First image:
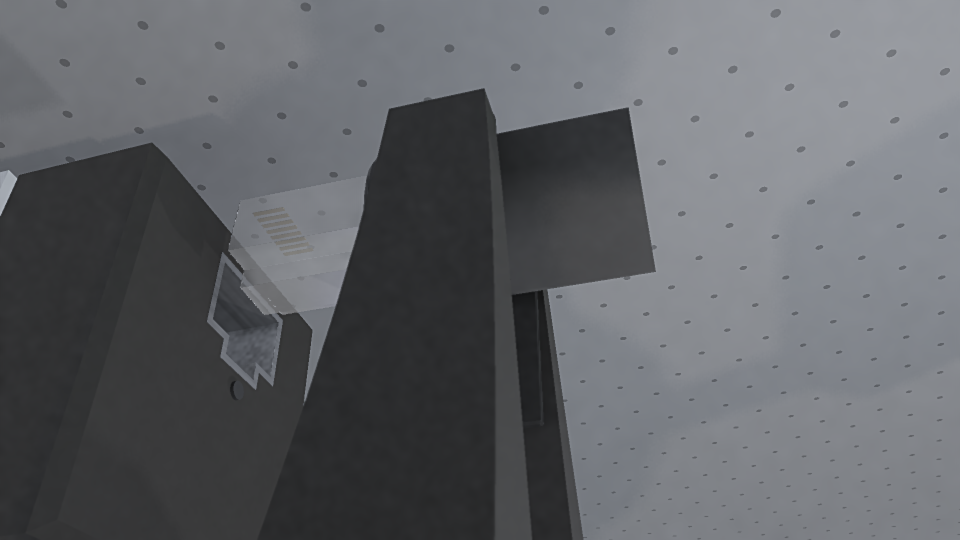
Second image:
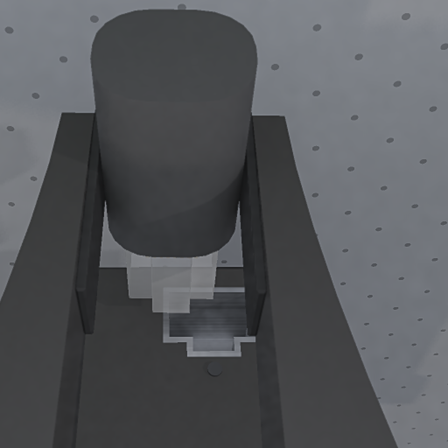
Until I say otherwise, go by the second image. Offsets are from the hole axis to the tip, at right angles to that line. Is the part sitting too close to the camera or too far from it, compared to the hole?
Too far
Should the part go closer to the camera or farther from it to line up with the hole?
Closer
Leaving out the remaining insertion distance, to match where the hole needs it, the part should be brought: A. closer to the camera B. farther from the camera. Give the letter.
A
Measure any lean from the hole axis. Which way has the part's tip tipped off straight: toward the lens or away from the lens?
Away from the lens, by 2°.
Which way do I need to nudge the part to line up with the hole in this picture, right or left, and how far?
Right, 6.1 mm
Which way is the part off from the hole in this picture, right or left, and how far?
Left, 6.1 mm
